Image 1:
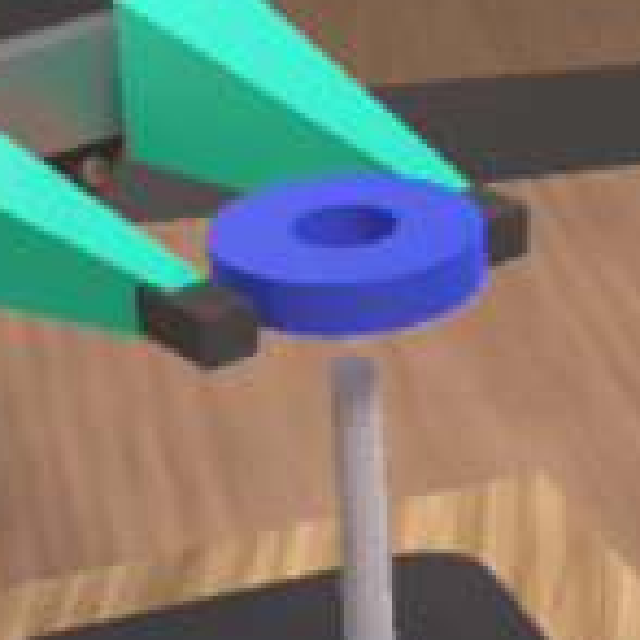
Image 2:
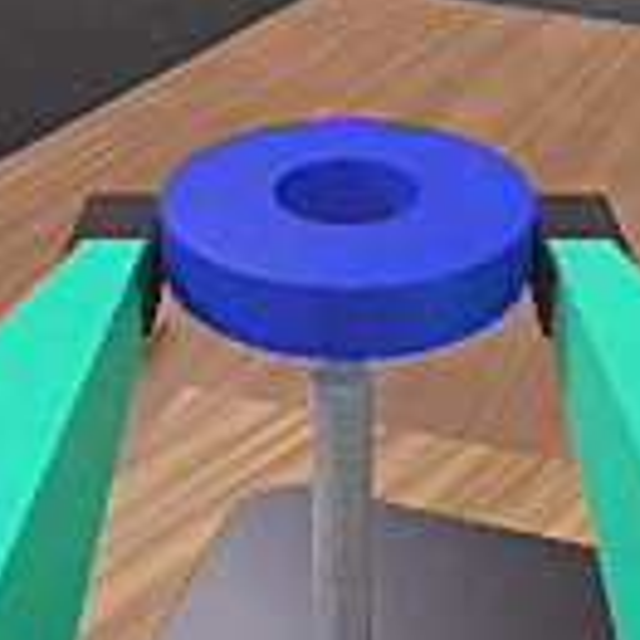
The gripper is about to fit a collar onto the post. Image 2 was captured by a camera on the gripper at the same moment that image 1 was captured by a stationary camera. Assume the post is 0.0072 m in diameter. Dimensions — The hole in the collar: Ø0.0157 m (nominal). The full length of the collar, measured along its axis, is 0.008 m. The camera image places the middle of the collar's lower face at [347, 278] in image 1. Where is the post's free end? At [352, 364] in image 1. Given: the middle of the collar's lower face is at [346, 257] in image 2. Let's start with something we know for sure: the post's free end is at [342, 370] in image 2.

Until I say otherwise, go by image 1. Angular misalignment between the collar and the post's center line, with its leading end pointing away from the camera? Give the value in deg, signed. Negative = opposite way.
0
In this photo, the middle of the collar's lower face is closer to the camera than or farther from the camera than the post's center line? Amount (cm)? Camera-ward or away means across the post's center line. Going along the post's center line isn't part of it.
0.09 cm closer
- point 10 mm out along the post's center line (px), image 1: [348, 302]
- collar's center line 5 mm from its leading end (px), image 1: [345, 246]
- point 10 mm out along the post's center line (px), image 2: [342, 295]
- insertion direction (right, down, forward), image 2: [0.00, 0.91, 0.41]
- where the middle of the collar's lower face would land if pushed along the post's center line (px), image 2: [346, 366]
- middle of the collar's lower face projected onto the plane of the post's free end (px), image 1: [353, 367]
